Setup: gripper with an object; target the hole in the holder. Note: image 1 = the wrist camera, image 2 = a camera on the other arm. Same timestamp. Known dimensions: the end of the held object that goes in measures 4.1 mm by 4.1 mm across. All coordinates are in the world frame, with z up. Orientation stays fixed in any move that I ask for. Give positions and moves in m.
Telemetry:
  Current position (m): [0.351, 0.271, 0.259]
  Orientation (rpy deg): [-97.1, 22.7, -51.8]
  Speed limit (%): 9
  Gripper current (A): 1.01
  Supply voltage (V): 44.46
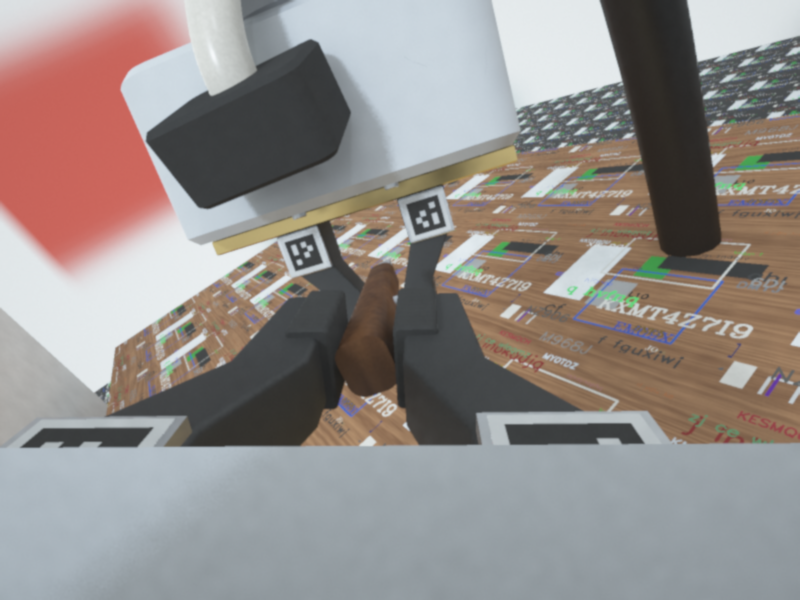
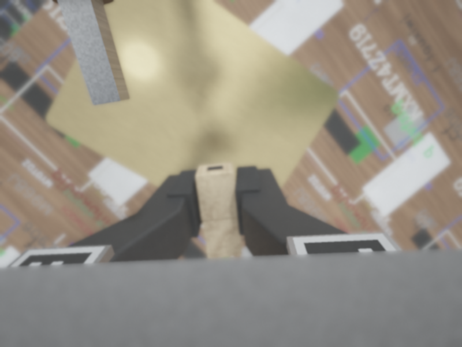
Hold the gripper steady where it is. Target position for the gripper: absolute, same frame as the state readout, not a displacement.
[0.351, 0.271, 0.259]
